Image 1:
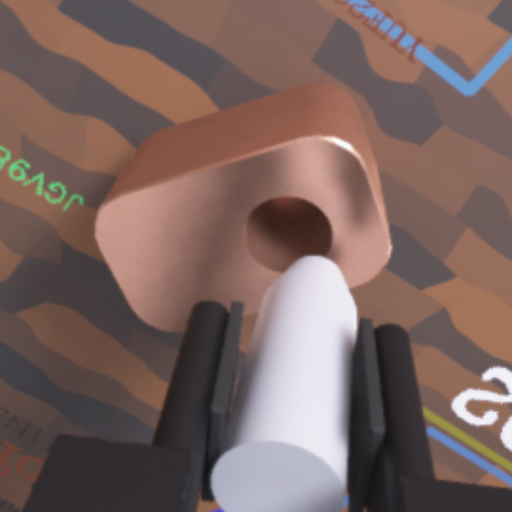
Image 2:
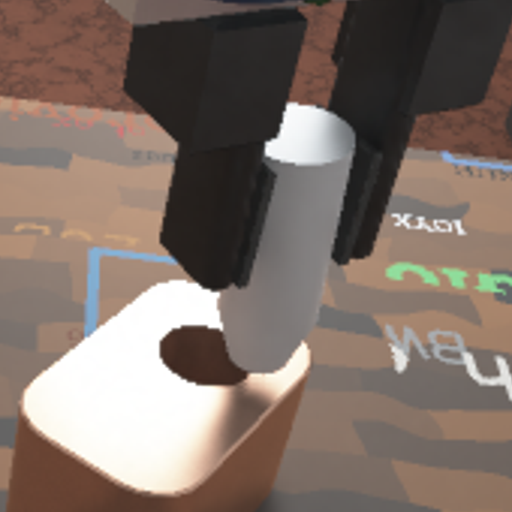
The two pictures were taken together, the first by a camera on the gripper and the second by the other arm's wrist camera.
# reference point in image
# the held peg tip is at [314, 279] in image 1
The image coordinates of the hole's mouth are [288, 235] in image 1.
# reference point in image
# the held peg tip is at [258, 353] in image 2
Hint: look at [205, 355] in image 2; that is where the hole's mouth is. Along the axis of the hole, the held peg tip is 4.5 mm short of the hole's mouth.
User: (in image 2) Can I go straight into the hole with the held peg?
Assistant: Not yet. Tilt the held peg's tail end 4° to the right and 4° away from the viewer, pivoting on its tip. Move the held peg 10.1 mm to the left and 0.6 mm away from the viewer. Then slide it straight in.
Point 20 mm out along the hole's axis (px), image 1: [283, 291]
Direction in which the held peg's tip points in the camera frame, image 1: [0.12, -0.37, 0.92]
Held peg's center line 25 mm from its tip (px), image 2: [276, 255]
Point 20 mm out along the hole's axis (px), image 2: [224, 277]
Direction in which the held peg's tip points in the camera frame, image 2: [0.00, 0.78, 0.63]
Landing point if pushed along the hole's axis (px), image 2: [253, 370]
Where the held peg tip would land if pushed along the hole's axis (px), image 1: [314, 267]

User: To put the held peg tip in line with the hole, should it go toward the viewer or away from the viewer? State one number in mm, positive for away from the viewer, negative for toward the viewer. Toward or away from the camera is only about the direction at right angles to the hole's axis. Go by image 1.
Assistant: -7.9

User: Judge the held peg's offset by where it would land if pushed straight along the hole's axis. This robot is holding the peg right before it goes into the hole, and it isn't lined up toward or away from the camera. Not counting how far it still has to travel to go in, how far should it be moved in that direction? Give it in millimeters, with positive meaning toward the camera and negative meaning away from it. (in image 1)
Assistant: +7.9 mm
